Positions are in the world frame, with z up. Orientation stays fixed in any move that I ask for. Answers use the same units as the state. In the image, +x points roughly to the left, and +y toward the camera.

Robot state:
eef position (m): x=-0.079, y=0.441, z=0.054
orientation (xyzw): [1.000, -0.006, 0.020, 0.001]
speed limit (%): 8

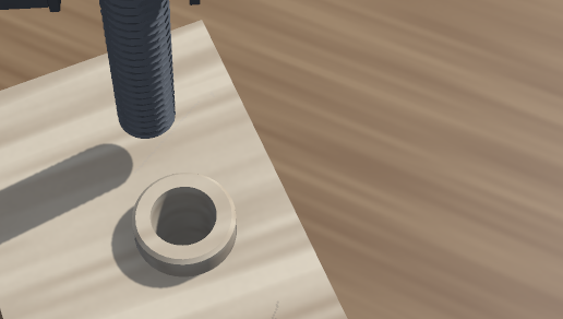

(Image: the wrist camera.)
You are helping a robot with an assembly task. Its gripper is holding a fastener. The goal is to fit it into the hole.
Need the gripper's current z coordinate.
0.054 m

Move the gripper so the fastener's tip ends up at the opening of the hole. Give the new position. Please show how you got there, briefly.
Now at x=-0.079, y=0.441, z=0.054
Move by x=-0.003, y=0.010, z=-0.002
x: -0.079 - 0.003 = -0.082
y: 0.441 + 0.010 = 0.451
z: 0.054 - 0.002 = 0.052
Answer: x=-0.082, y=0.451, z=0.052
